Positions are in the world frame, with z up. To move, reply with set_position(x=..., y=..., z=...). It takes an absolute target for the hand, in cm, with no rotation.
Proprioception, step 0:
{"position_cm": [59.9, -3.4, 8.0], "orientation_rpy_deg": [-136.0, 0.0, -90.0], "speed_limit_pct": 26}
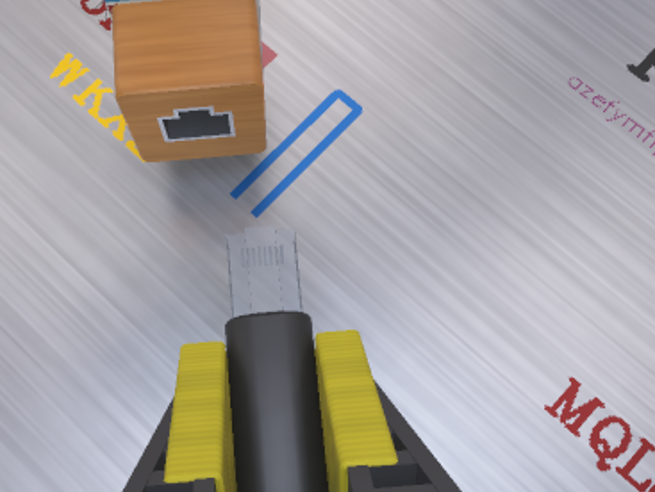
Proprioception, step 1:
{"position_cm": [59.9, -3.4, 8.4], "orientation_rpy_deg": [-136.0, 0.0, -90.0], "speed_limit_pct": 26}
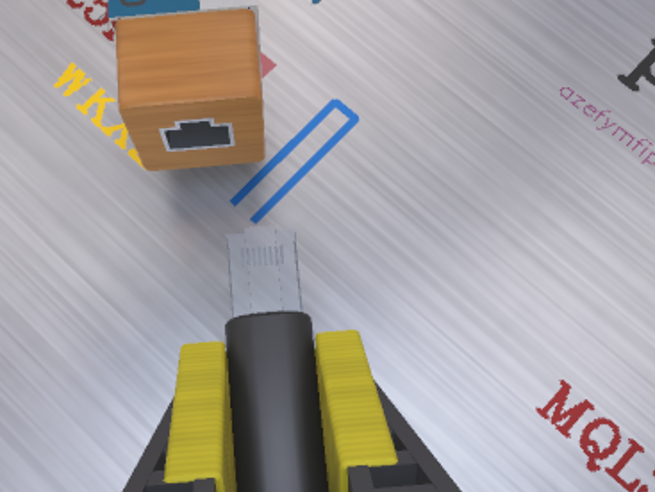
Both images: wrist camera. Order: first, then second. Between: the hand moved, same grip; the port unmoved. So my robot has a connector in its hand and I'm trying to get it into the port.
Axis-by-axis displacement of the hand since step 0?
[0.0, 0.0, 0.4]

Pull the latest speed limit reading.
26%

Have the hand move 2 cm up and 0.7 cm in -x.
set_position(x=59.2, y=-3.4, z=10.4)
